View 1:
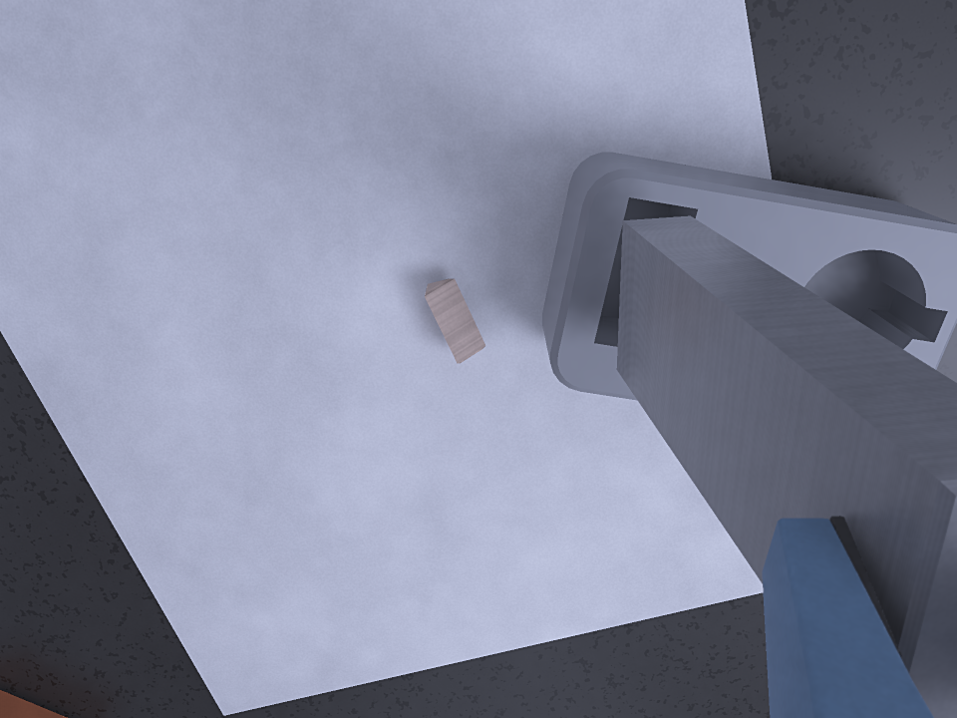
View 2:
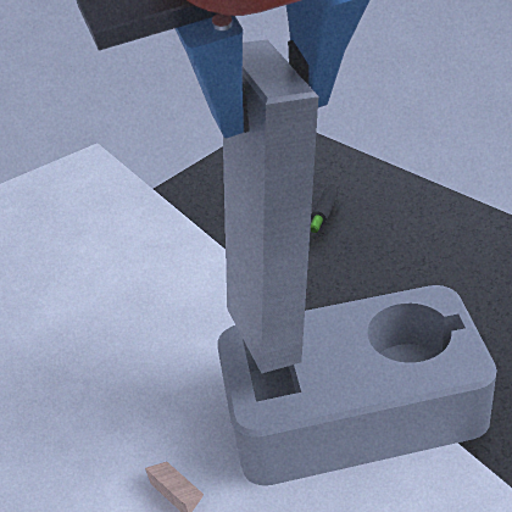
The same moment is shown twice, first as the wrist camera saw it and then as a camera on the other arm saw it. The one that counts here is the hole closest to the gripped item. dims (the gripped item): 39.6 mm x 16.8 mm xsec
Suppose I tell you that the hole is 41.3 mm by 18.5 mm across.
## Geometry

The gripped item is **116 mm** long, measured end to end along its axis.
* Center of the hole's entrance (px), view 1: (644, 278)
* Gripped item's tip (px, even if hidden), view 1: (650, 294)
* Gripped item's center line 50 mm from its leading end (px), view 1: (734, 379)
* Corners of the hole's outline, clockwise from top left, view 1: (629, 197), (698, 209), (658, 353), (593, 343)
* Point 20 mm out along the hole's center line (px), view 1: (659, 301)
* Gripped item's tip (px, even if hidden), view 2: (263, 336)
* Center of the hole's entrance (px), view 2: (270, 360)
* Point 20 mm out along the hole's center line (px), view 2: (264, 326)
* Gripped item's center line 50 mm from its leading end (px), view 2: (264, 238)
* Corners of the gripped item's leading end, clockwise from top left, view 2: (230, 312), (263, 304), (297, 363), (263, 372)
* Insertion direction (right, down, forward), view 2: [0.05, 0.71, 0.70]
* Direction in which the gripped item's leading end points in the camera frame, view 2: [-0.08, 0.73, 0.68]
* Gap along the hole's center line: 15 mm
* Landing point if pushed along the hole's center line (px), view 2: (267, 361)
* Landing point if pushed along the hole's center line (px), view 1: (639, 277)
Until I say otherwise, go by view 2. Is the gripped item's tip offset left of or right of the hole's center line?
Left
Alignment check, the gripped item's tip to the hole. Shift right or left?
Right
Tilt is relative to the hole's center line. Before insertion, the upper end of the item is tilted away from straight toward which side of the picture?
Right
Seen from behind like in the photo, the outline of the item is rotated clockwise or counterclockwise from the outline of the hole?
counterclockwise
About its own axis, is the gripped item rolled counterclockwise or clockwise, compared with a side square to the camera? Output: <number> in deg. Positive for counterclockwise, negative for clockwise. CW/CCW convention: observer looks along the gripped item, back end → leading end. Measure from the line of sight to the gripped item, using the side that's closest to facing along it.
22
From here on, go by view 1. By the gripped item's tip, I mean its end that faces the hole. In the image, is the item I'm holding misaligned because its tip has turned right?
No
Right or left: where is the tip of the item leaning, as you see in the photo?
left
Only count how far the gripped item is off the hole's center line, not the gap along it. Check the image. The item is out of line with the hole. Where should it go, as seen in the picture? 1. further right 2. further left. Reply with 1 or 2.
1
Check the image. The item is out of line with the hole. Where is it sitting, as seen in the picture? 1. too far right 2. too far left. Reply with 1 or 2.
2
